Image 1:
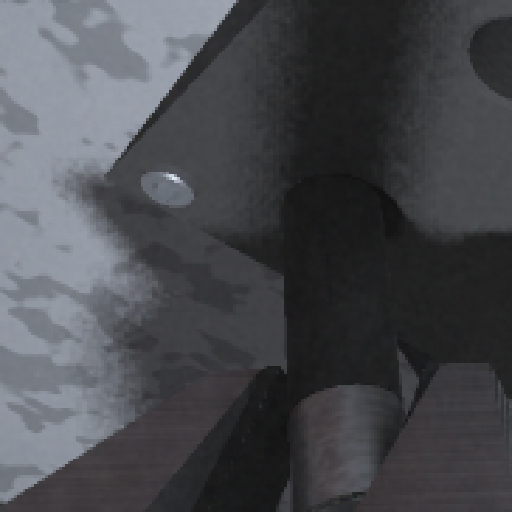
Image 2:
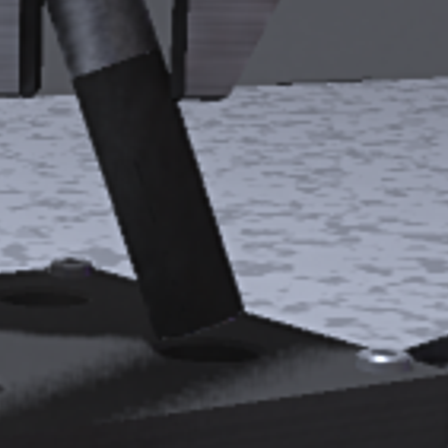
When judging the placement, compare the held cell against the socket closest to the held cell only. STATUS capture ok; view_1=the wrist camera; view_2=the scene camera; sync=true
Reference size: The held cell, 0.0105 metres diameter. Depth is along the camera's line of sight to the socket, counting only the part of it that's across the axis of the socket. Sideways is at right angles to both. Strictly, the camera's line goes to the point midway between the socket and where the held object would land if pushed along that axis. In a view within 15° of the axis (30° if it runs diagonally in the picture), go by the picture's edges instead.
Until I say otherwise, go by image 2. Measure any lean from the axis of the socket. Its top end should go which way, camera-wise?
Toward the camera.
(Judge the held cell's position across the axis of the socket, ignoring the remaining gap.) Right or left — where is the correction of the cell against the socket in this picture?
Right
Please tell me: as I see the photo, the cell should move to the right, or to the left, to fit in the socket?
To the right
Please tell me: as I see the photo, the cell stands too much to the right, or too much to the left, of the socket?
Too much to the left
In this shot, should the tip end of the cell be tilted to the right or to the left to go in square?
It should be tilted to the left.
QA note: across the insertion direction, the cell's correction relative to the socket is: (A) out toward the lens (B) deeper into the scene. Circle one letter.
B
